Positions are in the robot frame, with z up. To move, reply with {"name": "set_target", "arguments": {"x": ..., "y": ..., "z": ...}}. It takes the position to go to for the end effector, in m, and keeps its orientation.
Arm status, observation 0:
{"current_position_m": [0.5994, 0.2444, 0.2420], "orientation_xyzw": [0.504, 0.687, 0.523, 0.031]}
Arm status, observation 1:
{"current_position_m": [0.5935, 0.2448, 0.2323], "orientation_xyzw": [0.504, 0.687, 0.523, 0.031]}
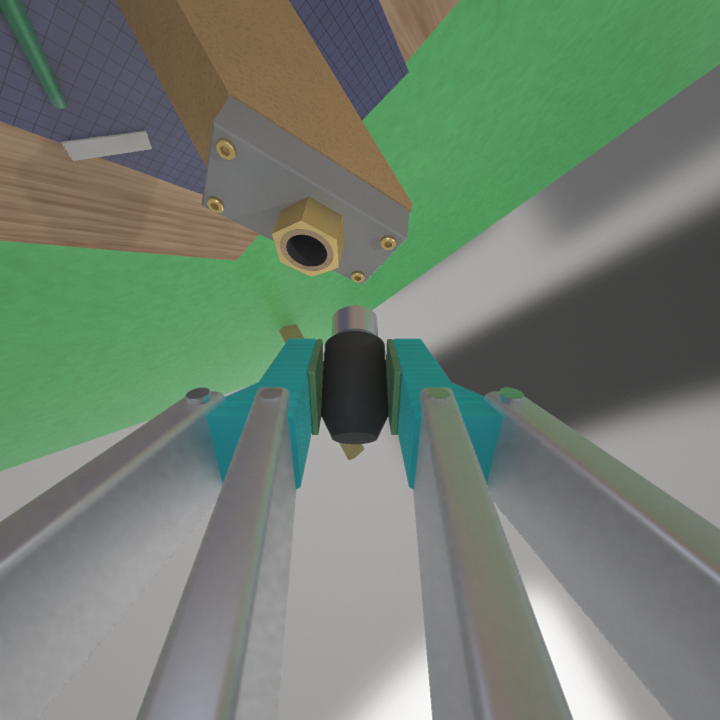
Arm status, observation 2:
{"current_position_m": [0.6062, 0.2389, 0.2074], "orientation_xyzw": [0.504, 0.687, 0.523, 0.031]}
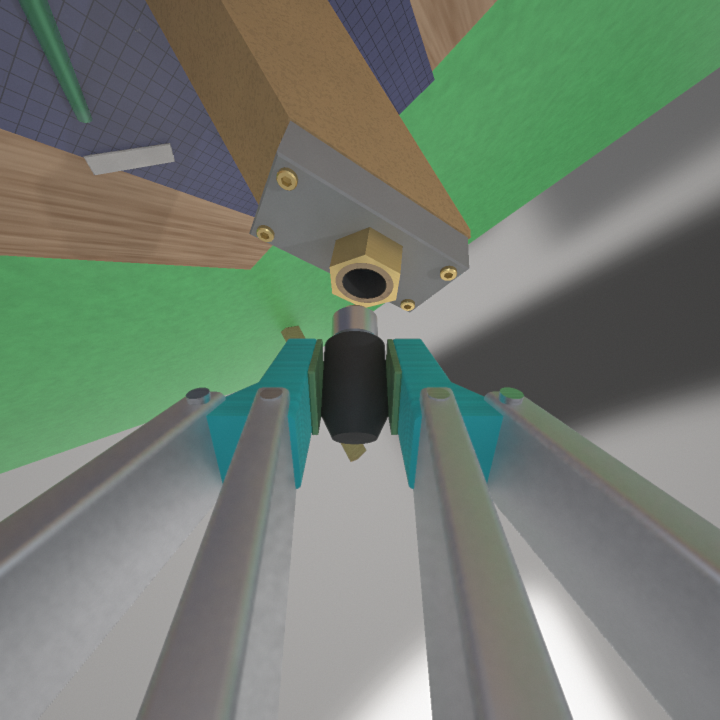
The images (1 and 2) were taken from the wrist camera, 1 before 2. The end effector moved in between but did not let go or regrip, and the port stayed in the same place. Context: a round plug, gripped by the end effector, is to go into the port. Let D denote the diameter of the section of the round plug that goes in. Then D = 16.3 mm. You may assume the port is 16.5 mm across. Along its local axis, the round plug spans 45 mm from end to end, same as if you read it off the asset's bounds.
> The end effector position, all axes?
[0.6062, 0.2389, 0.2074]
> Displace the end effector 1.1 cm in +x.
{"name": "set_target", "arguments": {"x": 0.6172, "y": 0.2389, "z": 0.2074}}
